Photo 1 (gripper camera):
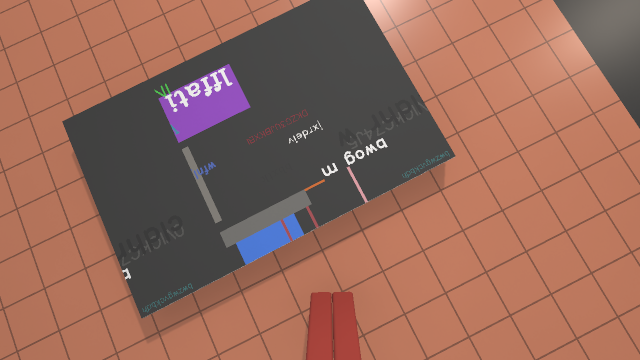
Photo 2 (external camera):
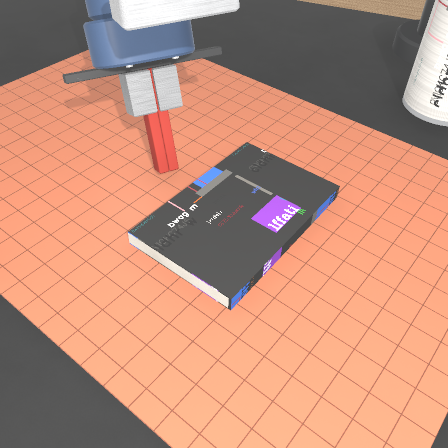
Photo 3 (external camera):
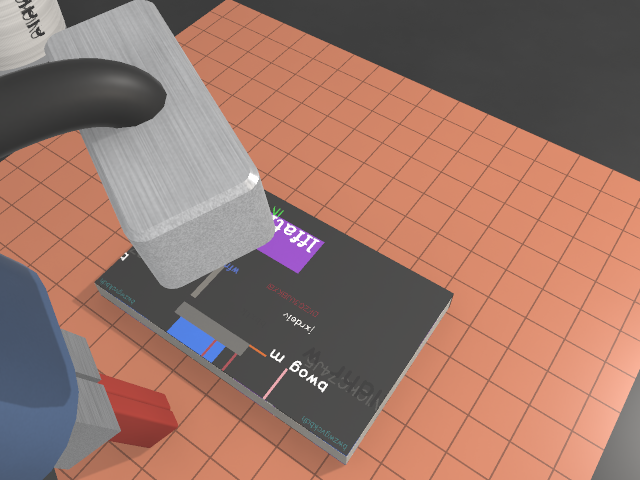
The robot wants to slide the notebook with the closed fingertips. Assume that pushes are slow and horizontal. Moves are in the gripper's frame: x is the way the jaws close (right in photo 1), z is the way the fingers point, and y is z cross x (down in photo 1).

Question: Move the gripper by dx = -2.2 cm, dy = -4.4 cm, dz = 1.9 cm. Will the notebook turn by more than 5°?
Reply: No.

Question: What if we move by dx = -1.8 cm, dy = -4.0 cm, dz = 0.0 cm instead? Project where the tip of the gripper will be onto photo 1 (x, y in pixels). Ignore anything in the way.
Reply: (278, 215)

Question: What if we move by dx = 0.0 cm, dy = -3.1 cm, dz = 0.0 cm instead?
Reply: (330, 235)
